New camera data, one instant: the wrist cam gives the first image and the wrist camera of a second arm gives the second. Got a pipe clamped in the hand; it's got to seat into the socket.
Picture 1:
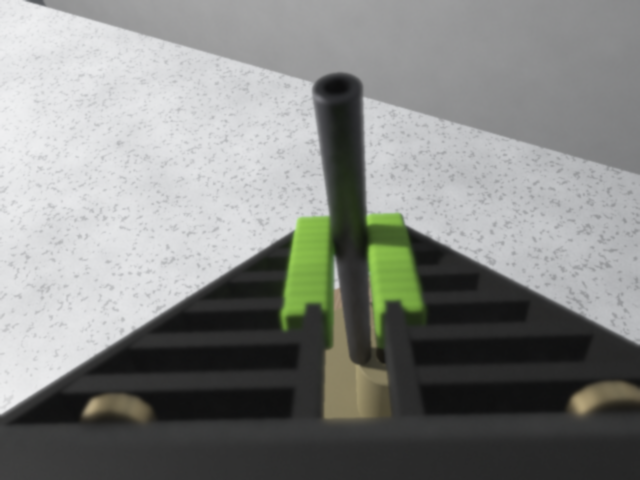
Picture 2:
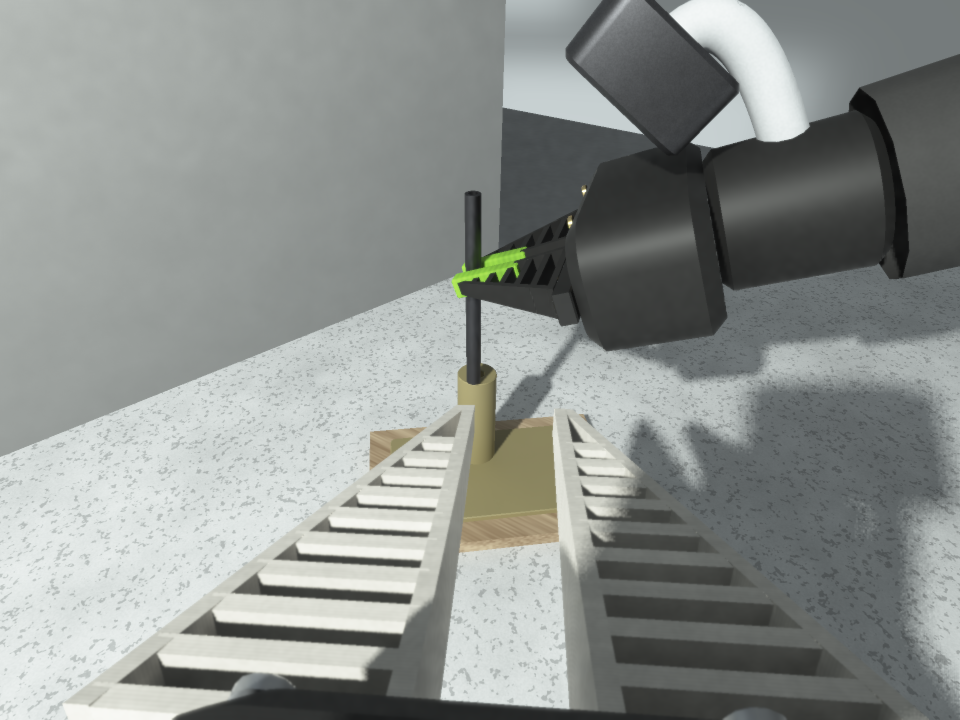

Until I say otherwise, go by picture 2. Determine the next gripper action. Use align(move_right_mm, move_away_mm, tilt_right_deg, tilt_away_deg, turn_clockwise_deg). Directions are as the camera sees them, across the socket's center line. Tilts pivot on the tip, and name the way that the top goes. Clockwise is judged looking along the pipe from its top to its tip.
align(1.5, 7.2, 0, 2, 0)
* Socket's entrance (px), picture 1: [387, 353]
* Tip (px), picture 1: [360, 354]
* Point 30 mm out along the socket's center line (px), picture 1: [393, 298]
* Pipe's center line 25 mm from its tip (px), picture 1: [356, 310]
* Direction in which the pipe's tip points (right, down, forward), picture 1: [0.09, 0.60, 0.80]
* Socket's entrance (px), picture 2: [477, 373]
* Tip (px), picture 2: [473, 380]
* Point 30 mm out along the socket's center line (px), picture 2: [477, 313]
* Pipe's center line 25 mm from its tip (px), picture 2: [473, 330]
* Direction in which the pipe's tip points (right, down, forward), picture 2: [0.00, 0.83, 0.56]
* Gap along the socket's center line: 1 mm
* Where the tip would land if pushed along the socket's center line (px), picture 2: [473, 382]
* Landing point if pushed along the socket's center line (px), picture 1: [360, 355]
